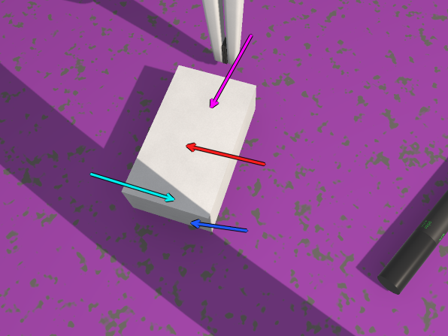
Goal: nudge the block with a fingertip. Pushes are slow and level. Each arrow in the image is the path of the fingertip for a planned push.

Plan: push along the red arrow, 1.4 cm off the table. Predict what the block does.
It slides along with almost no turn.
